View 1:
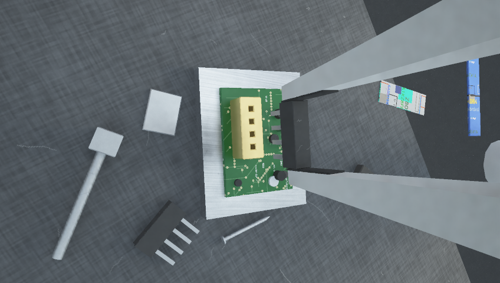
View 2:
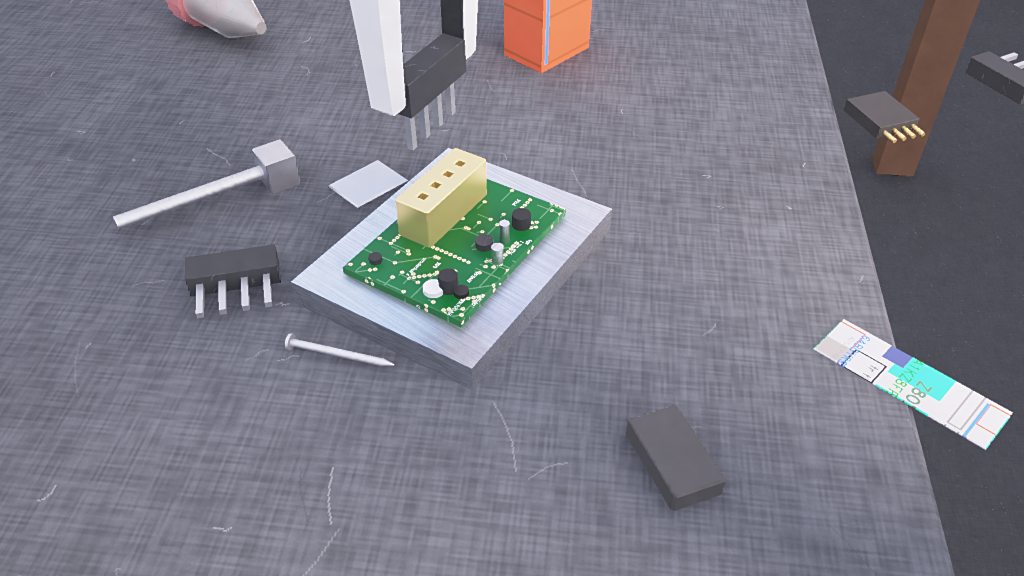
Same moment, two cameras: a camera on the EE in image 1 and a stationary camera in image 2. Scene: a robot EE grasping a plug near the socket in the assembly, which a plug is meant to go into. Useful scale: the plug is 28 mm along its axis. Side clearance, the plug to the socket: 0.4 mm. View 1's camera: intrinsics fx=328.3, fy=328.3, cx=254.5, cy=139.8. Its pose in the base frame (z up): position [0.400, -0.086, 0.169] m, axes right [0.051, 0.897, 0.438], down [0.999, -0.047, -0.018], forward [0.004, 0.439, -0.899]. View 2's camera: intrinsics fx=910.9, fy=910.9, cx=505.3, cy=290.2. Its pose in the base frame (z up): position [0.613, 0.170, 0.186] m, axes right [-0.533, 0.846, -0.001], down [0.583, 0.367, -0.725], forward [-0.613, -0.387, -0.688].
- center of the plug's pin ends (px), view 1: [273, 135]
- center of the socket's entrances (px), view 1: [252, 127]
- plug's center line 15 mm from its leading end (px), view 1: [287, 134]
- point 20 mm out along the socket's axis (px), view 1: [267, 125]
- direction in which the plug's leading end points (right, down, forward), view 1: [-0.44, -0.01, 0.90]
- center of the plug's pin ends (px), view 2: [432, 129]
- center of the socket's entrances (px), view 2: [441, 178]
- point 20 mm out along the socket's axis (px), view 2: [439, 133]
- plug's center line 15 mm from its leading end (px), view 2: [429, 92]
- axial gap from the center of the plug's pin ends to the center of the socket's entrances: 24.9 mm
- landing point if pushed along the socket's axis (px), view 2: [435, 187]
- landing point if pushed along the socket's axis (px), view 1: [254, 136]
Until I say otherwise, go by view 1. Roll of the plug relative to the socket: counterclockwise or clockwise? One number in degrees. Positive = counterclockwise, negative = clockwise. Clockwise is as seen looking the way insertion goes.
1
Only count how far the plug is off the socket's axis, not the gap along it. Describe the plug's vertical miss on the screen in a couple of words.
Too far down
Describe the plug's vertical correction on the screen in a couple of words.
Move it up
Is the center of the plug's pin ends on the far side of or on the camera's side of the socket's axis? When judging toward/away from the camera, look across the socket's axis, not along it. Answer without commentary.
far side
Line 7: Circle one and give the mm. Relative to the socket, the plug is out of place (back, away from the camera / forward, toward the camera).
Back, away from the camera, 0.9 mm
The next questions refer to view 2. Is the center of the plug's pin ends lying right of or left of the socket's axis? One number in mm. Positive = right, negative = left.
-2.4
